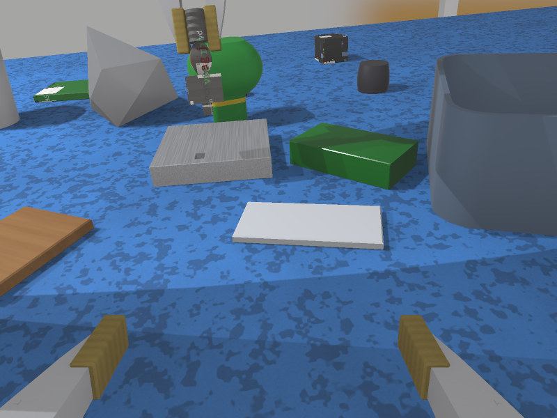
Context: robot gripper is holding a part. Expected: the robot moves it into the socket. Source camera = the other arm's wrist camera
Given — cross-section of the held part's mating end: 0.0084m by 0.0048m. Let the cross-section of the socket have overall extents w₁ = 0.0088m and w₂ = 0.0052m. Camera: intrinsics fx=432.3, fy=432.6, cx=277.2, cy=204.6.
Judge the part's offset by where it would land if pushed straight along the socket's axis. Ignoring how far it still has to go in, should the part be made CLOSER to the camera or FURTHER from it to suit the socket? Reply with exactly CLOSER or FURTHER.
FURTHER
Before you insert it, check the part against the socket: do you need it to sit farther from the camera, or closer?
Farther
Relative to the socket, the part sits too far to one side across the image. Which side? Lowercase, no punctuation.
right
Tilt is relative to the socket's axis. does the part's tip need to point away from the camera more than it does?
yes
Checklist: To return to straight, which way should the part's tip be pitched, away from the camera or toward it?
The tip should be pitched 13° away from the camera.
